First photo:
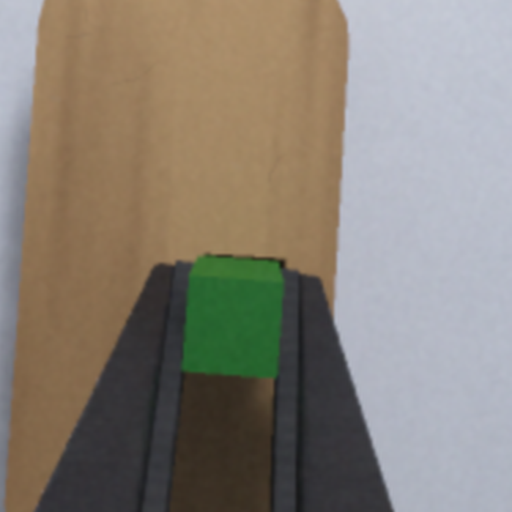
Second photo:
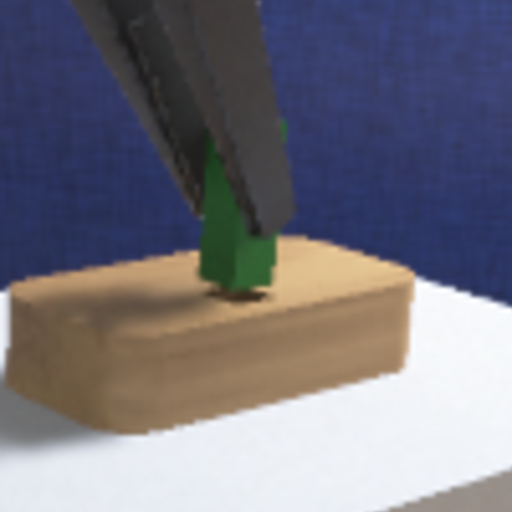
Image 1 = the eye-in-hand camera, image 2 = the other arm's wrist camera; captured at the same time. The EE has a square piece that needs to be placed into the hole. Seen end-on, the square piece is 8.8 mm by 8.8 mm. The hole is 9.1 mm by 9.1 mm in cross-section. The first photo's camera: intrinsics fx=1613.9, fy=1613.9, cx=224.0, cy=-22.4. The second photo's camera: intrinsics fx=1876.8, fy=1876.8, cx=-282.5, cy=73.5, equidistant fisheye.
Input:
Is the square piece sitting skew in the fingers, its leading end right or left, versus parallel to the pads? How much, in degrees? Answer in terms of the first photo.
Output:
0.0°

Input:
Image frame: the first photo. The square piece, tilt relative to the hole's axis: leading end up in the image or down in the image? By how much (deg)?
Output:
down, 2.2°

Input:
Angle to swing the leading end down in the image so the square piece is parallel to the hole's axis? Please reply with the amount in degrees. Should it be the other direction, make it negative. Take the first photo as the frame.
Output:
-2.2

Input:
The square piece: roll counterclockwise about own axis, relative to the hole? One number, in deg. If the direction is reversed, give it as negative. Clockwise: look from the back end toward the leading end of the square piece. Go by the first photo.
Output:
-0.8
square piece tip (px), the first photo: [234, 299]
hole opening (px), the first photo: [242, 297]
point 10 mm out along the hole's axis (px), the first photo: [243, 310]
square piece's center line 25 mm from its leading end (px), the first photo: [233, 324]
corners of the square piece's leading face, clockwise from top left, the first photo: [197, 255], [278, 261], [272, 343], [191, 336]
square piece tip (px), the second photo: [235, 281]
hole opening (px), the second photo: [238, 294]
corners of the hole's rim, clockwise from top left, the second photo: [198, 292], [239, 284], [277, 297], [236, 305]
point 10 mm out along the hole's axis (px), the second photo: [241, 234]
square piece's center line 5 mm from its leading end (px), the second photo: [238, 251]
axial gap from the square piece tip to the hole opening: 0.002 m
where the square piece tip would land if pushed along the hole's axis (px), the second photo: [234, 293]
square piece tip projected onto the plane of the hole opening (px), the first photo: [234, 296]
